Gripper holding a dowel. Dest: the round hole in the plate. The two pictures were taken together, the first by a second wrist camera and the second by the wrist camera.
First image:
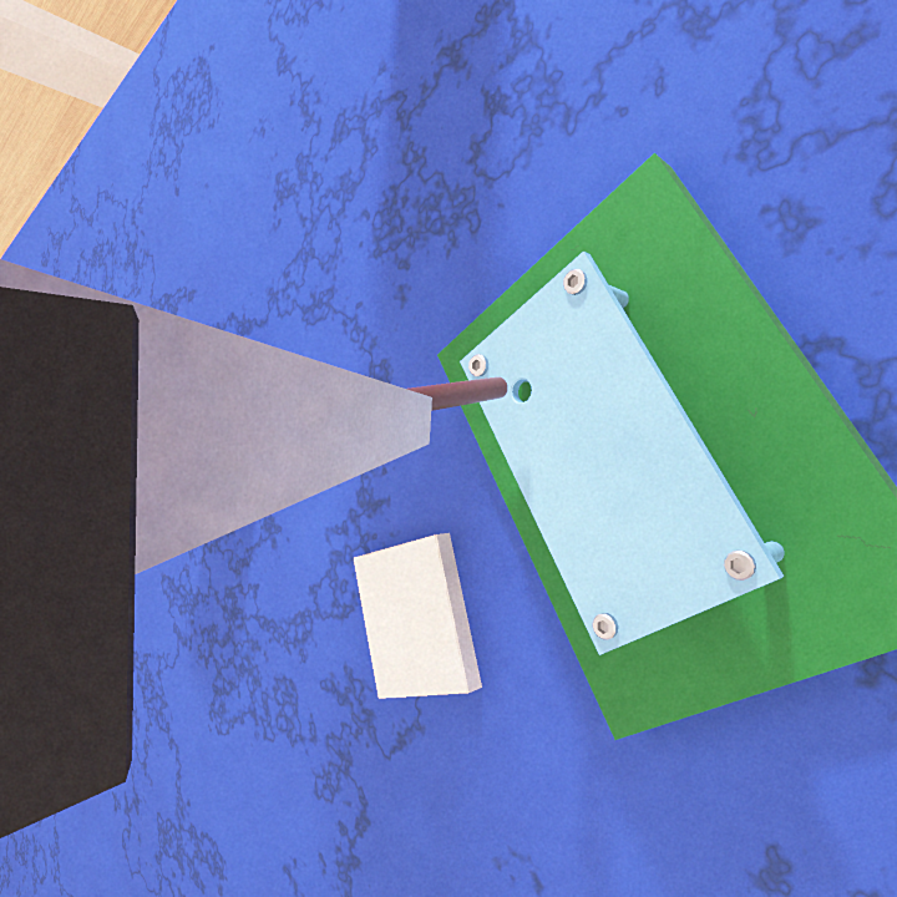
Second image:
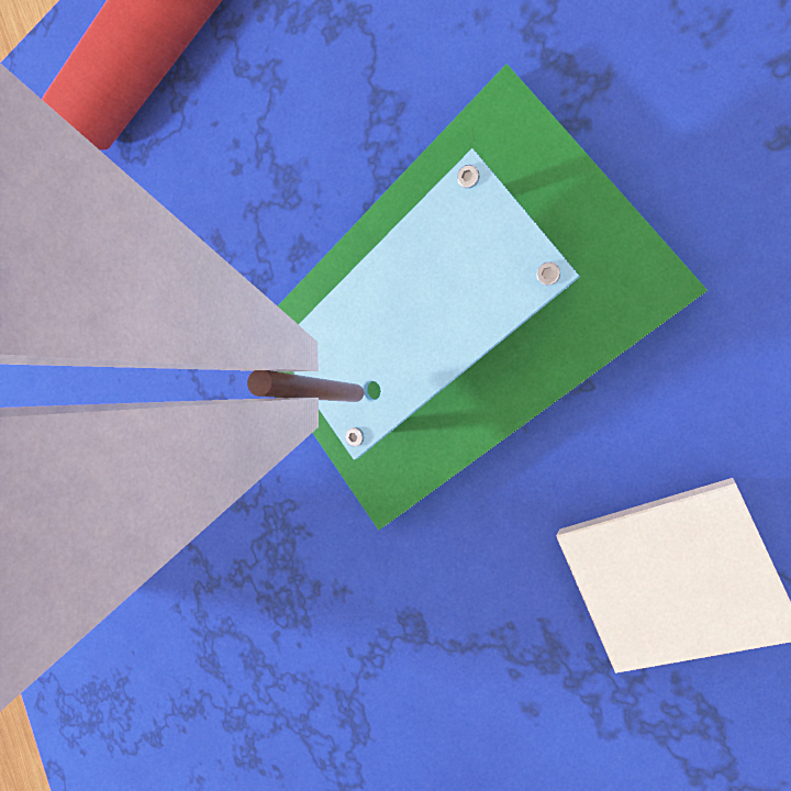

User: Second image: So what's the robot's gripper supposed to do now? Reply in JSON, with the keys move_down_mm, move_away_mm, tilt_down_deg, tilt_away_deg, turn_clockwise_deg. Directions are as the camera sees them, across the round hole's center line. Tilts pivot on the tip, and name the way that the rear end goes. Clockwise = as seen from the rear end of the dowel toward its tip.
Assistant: {"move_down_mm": 0.3, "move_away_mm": 0.0, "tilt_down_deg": 6, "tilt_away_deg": 10, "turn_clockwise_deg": 0}
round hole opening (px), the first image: (521, 390)
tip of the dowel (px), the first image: (498, 387)
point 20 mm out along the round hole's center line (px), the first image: (474, 384)
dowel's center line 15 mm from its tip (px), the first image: (466, 392)
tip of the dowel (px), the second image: (355, 393)
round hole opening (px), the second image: (371, 390)
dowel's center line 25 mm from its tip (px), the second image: (321, 389)
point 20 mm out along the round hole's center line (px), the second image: (339, 397)
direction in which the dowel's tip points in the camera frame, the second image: [0.28, 0.03, 0.96]
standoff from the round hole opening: 10 mm
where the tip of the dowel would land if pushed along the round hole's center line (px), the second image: (371, 390)
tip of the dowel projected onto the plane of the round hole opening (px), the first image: (521, 390)
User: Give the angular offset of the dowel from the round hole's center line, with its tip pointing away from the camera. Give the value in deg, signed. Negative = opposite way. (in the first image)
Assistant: +8
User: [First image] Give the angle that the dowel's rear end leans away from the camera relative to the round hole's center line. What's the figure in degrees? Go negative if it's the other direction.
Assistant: -8
